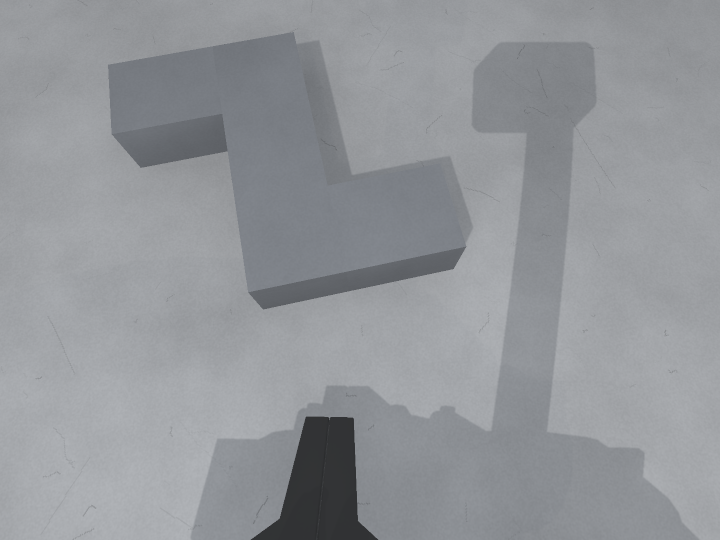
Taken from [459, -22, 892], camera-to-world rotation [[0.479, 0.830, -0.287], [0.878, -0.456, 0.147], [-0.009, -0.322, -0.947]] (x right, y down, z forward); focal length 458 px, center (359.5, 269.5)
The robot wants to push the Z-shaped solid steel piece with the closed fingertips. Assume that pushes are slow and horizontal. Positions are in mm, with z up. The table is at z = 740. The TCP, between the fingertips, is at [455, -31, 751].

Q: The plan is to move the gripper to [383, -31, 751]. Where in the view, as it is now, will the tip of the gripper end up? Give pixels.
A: [231, 230]

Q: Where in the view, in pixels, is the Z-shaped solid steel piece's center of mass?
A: [278, 165]

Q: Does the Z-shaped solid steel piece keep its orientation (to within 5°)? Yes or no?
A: No

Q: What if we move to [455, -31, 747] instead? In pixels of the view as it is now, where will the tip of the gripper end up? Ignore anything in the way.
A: [330, 428]
